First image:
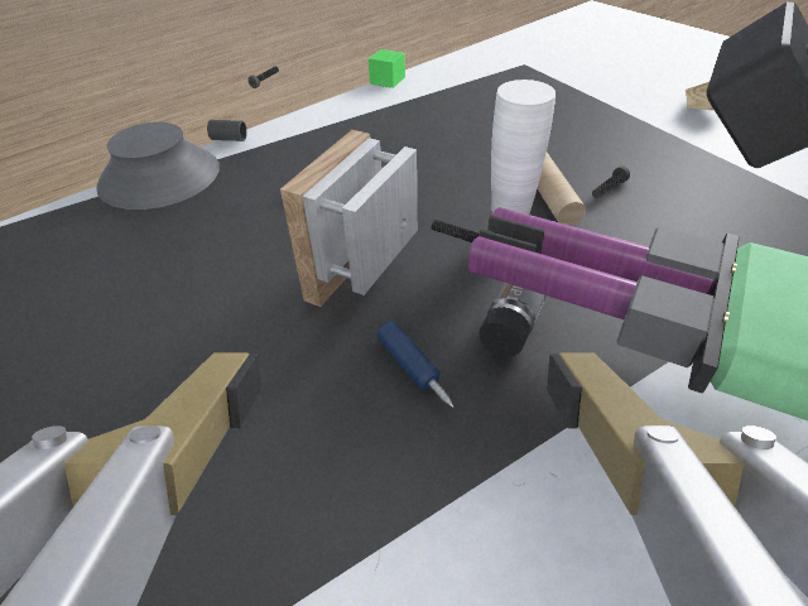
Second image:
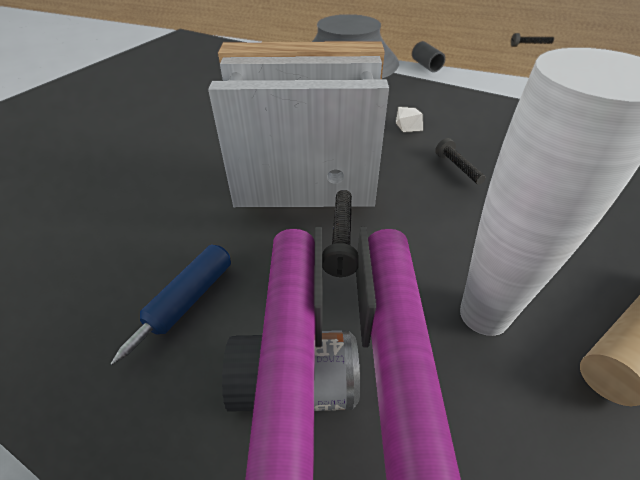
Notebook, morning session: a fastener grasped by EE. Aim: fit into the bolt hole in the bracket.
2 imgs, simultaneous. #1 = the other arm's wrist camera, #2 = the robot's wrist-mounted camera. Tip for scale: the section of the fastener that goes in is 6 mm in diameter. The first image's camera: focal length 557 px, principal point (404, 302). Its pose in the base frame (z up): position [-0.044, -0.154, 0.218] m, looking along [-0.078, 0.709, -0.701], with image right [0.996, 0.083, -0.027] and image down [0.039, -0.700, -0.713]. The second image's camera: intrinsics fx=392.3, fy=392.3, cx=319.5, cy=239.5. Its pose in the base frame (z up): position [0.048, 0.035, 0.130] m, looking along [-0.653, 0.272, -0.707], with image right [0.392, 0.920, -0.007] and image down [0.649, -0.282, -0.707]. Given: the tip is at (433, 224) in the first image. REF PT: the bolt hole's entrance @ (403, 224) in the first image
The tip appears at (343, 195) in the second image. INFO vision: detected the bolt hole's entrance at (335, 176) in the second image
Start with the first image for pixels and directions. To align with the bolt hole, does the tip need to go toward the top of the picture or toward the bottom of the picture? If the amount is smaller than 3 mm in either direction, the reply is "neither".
down
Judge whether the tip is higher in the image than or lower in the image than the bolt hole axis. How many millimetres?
5 mm higher
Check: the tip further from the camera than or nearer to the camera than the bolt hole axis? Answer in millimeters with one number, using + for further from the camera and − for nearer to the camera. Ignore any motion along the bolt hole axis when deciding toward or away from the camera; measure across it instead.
-1
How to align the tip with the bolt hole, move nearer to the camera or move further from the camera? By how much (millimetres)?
1 mm further
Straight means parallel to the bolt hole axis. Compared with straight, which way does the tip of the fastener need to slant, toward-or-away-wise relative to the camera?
Toward the camera
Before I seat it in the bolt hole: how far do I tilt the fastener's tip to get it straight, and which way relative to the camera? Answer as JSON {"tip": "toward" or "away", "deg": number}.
{"tip": "toward", "deg": 5}
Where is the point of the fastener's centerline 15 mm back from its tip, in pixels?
(458, 232)
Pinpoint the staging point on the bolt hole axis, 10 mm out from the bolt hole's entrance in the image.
(419, 229)
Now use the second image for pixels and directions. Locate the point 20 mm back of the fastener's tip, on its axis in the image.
(341, 232)
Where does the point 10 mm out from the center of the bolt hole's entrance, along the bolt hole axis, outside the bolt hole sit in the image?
(336, 192)
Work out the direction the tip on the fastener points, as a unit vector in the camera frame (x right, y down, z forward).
[0.08, -0.68, 0.73]
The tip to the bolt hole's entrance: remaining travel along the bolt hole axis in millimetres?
17 mm
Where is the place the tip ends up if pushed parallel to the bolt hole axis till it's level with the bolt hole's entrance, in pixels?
(341, 168)
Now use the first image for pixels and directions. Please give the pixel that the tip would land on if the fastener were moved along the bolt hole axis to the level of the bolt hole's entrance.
(404, 216)
